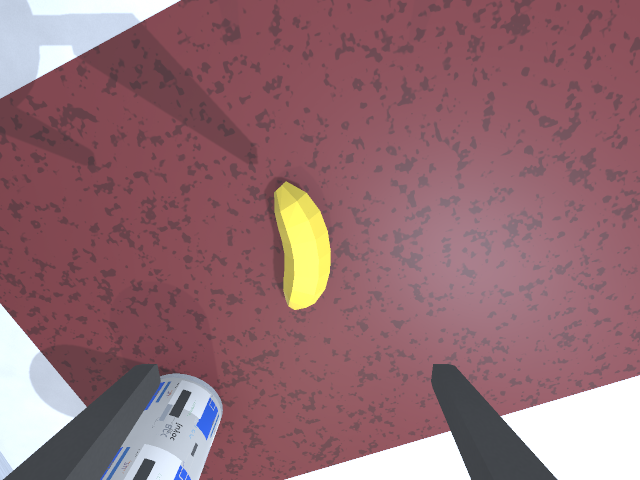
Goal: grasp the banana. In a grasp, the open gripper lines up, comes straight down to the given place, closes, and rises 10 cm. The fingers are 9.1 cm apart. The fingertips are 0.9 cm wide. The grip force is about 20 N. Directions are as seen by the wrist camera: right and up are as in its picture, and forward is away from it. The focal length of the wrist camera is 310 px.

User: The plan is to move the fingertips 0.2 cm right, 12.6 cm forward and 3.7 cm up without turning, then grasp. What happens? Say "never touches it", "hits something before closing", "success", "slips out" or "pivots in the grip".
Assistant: success

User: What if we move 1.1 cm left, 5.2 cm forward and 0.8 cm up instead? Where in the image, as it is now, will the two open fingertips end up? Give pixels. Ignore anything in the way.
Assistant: [191, 313] and [373, 313]

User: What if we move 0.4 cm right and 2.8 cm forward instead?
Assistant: [203, 344] and [417, 344]

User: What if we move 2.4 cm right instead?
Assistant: [230, 372] and [504, 372]

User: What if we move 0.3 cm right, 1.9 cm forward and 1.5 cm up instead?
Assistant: [191, 313] and [422, 312]

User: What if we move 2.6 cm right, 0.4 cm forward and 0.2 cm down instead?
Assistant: [239, 374] and [503, 374]

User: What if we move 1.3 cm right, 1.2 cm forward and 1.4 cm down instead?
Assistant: [211, 396] and [456, 396]

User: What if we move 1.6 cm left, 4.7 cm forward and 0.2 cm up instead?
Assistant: [176, 327] and [363, 327]
